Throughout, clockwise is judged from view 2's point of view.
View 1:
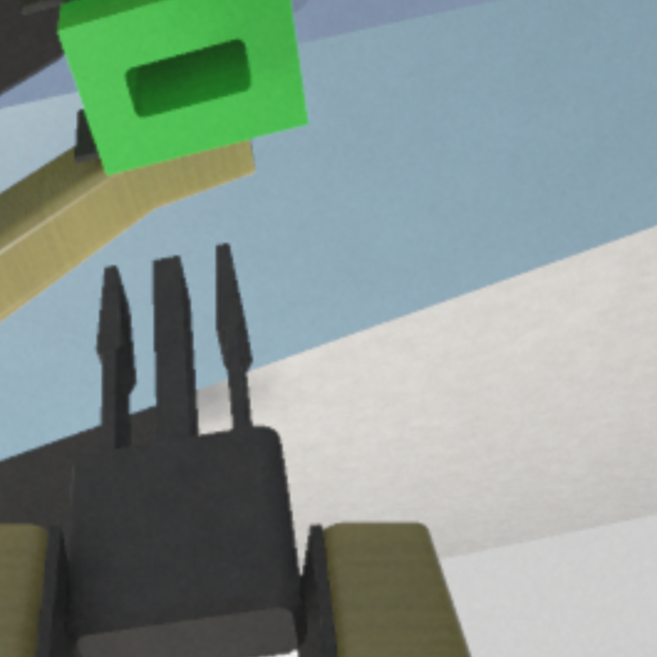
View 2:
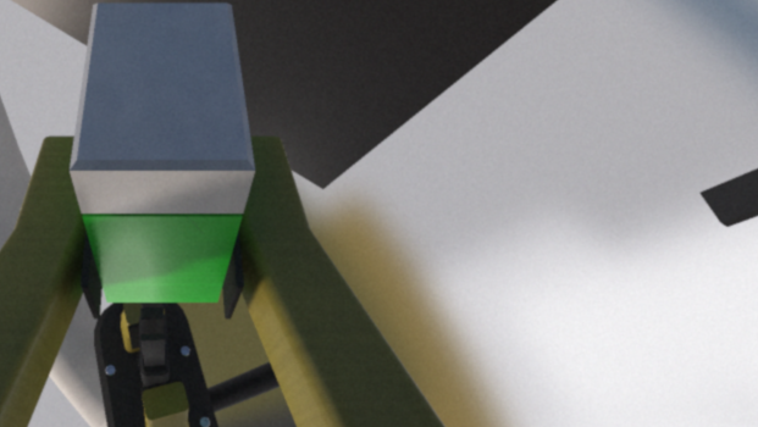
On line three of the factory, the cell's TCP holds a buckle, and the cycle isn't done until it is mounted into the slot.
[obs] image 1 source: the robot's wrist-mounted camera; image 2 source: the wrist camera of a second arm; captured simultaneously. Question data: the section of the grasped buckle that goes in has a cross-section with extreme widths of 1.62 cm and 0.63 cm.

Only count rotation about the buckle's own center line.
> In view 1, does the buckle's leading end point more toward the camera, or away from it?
Away
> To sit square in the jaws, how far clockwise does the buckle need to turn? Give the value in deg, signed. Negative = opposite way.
-11
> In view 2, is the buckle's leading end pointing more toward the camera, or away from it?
Toward
